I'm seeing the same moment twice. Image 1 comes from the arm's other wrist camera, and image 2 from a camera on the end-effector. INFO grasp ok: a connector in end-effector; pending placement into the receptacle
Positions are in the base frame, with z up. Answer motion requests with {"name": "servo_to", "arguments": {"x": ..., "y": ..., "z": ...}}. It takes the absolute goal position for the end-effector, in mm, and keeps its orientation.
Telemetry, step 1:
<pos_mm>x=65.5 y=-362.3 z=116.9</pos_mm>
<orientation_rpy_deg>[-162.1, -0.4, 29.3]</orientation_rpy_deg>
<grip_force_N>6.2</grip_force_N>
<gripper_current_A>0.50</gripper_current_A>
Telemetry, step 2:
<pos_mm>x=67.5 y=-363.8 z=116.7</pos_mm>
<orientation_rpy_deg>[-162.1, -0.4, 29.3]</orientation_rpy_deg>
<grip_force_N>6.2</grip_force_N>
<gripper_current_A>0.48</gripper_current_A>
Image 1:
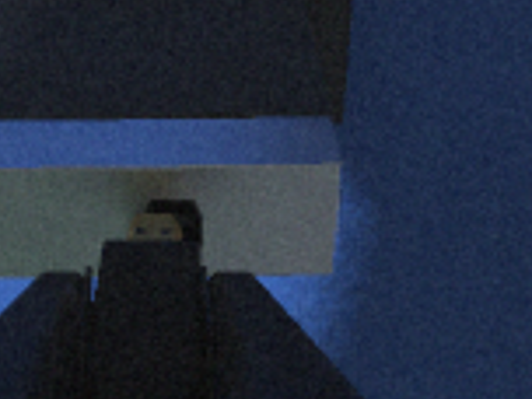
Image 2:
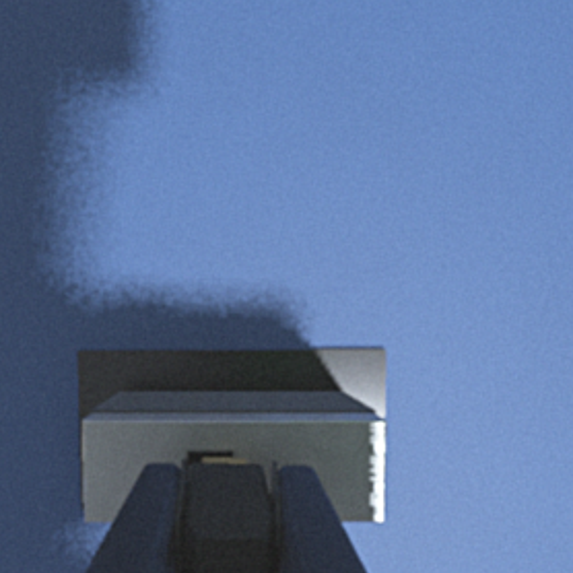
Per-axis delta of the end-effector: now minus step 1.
x=2.0 y=-1.5 z=-0.2
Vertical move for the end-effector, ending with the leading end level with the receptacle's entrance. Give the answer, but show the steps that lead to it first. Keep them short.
Now at x=67.5 y=-363.8 z=116.7
Move by x=0.0 y=0.0 z=-3.3
x: 67.5 + 0.0 = 67.5
y: -363.8 + 0.0 = -363.8
z: 116.7 - 3.3 = 113.4
Answer: {"name": "servo_to", "arguments": {"x": 67.5, "y": -363.8, "z": 113.4}}
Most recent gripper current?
0.48 A
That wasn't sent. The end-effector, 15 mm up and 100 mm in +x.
{"name": "servo_to", "arguments": {"x": 167.5, "y": -363.8, "z": 131.7}}
